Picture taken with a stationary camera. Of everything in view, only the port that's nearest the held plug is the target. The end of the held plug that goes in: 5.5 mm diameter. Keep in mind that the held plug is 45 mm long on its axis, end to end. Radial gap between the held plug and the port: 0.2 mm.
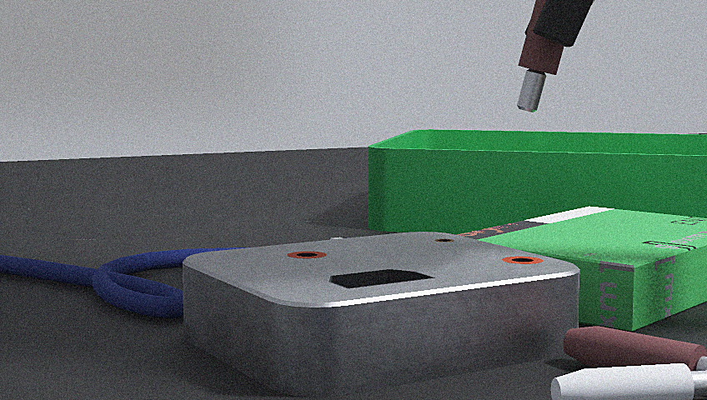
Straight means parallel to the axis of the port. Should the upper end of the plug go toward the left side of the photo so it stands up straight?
Yes

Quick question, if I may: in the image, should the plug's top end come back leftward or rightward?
It should come back 14° leftward.

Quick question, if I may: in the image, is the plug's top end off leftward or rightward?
It is off 14° rightward.
